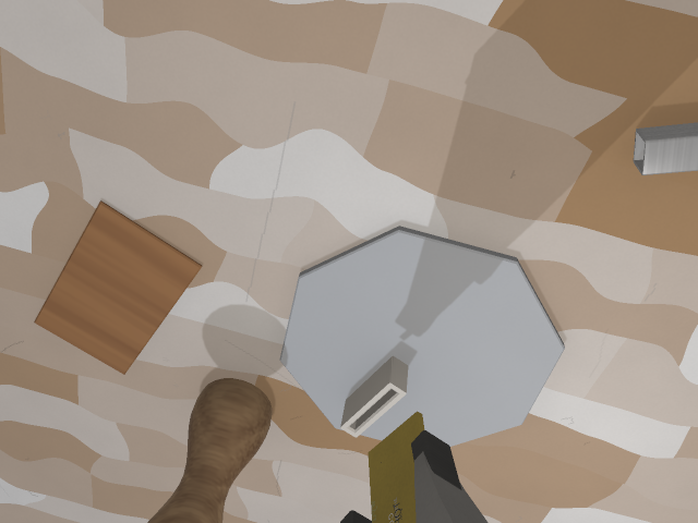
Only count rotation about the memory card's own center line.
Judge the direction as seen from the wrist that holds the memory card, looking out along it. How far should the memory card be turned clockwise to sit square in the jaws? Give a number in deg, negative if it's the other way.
3
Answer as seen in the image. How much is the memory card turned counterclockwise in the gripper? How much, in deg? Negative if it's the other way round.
3
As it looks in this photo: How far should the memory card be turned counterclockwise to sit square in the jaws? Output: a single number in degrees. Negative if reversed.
-3
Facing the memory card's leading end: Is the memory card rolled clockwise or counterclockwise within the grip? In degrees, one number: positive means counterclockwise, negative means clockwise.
-3
